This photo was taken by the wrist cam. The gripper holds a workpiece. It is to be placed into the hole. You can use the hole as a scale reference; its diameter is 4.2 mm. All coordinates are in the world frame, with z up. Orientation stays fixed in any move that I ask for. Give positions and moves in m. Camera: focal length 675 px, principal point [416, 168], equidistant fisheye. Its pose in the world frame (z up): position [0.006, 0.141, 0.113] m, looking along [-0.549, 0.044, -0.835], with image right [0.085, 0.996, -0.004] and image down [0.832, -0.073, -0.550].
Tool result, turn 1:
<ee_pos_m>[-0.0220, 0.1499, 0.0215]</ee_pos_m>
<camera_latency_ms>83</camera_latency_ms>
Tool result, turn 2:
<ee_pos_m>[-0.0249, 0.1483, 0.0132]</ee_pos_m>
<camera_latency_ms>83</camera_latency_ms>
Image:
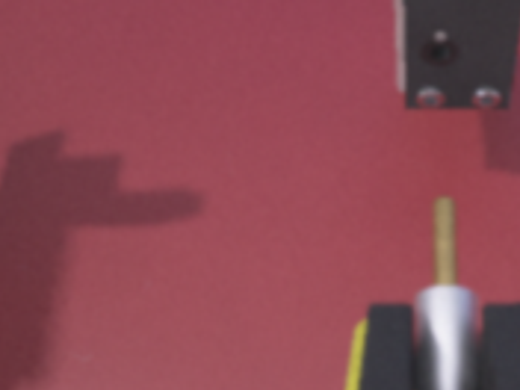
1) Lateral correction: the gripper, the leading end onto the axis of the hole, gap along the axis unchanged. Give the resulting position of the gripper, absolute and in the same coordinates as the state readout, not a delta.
[-0.0249, 0.1482, 0.0132]

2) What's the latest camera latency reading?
83 ms

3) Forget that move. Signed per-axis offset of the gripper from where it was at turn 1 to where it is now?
[-0.0029, -0.0016, -0.0083]

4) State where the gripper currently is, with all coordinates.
[-0.0249, 0.1483, 0.0132]
